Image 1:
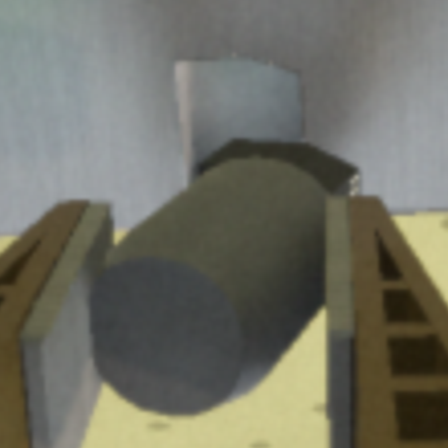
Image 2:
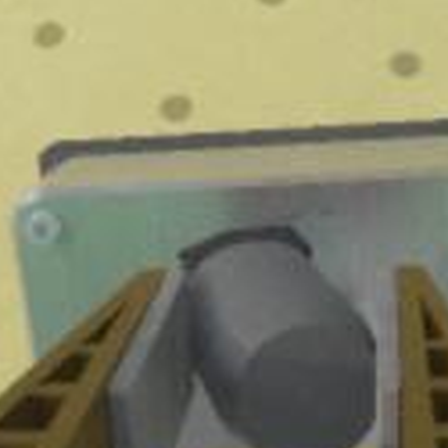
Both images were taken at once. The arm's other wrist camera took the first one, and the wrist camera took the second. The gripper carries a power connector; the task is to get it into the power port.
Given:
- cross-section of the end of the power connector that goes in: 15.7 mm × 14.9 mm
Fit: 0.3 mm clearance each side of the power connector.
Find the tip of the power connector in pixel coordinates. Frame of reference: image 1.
[297, 208]
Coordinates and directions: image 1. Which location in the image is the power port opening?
[240, 122]
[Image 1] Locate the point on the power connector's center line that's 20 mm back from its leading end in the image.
[236, 267]
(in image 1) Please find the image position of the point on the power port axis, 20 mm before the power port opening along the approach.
[231, 164]
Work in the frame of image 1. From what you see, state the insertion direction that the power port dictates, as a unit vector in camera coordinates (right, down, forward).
[0.00, -0.35, 0.94]
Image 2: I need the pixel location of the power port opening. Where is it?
[305, 269]
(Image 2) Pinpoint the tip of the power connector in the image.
[236, 287]
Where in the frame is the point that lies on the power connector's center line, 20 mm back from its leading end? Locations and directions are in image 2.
[270, 336]
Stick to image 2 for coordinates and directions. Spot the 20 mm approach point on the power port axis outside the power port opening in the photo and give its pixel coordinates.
[297, 313]
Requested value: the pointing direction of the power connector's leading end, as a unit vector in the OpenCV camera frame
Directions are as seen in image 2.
[-0.29, -0.32, 0.90]
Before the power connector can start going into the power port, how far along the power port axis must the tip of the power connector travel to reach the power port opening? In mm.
23 mm
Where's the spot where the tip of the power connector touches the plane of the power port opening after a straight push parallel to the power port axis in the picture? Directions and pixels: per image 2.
[253, 240]
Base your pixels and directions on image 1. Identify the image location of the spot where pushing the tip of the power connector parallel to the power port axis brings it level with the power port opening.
[300, 155]
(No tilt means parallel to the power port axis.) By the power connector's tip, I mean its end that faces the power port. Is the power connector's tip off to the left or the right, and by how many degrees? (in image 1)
The right, 17°
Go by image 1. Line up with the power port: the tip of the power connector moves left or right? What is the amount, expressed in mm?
8 mm left
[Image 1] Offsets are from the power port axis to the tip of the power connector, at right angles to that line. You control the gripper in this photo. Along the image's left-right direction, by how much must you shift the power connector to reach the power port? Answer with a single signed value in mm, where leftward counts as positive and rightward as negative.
+8 mm
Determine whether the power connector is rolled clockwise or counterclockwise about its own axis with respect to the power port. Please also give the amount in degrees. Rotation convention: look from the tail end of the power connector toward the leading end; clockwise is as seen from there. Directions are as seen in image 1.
2° clockwise
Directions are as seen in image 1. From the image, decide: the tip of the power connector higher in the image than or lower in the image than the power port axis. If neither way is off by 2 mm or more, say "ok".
Lower
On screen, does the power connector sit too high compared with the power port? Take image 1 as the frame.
No
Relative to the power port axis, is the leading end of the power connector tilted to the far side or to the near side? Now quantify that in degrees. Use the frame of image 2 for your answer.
5° to the far side
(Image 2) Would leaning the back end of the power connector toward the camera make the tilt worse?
Yes
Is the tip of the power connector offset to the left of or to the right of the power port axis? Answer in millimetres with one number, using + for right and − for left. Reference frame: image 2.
-9
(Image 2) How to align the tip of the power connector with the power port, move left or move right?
Right
